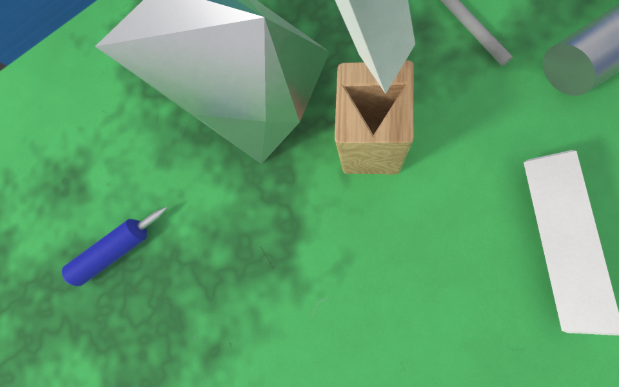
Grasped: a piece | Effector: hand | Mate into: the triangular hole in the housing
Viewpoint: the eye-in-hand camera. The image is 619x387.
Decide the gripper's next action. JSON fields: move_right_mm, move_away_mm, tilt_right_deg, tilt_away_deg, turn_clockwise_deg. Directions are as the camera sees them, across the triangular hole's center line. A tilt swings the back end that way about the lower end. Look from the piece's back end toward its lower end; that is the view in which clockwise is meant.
{"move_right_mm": -2.8, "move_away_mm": -5.9, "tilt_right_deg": 14, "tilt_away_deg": 0, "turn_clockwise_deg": 0}

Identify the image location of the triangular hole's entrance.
(374, 100)

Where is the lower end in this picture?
(386, 65)

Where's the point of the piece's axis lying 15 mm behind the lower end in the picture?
(376, 33)

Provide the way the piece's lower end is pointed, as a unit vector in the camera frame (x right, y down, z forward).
[0.39, 0.19, 0.90]

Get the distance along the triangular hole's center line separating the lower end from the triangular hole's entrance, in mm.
11.0 mm

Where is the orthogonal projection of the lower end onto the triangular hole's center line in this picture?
(375, 83)

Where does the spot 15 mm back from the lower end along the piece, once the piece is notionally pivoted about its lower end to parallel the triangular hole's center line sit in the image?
(390, 32)
